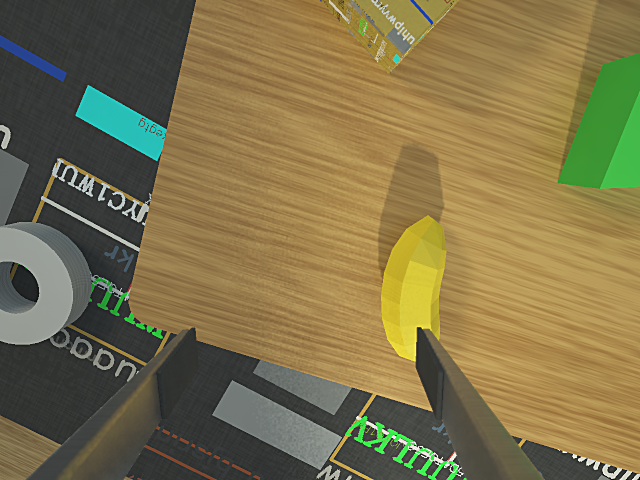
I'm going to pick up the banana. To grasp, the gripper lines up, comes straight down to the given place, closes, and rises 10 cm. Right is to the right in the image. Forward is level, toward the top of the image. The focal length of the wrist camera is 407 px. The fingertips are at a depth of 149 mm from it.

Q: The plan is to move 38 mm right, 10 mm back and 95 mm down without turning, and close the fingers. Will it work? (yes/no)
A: yes

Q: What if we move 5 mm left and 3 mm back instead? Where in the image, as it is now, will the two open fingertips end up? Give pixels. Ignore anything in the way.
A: (184, 354) and (402, 353)
